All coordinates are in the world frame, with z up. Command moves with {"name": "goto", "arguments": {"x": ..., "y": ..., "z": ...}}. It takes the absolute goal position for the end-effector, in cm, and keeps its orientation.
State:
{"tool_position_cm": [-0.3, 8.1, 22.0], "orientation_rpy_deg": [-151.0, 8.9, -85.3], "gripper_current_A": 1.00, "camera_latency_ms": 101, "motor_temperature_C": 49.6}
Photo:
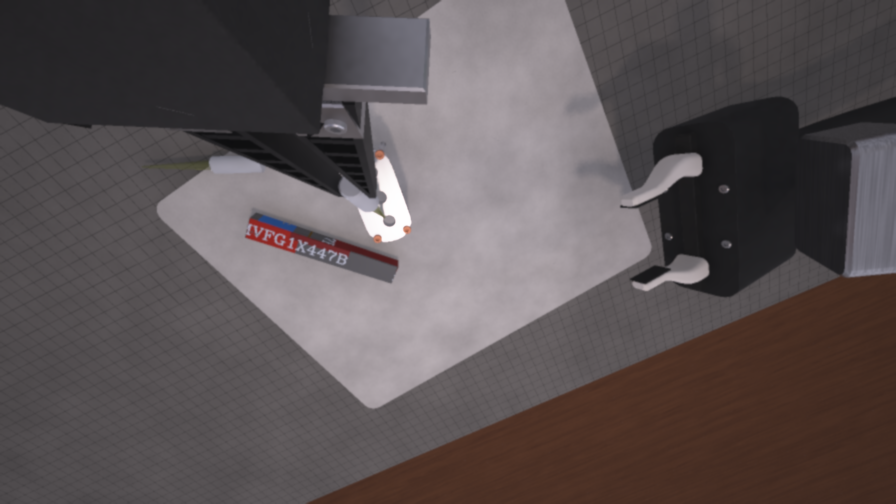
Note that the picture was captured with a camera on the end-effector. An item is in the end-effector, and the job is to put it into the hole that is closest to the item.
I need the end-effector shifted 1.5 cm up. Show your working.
Now at [-0.3, 8.1, 22.0]
Move by [0.0, 0.0, 1.5]
x: -0.3 + 0.0 = -0.3
y: 8.1 + 0.0 = 8.1
z: 22.0 + 1.5 = 23.5
Answer: {"name": "goto", "arguments": {"x": -0.3, "y": 8.1, "z": 23.5}}
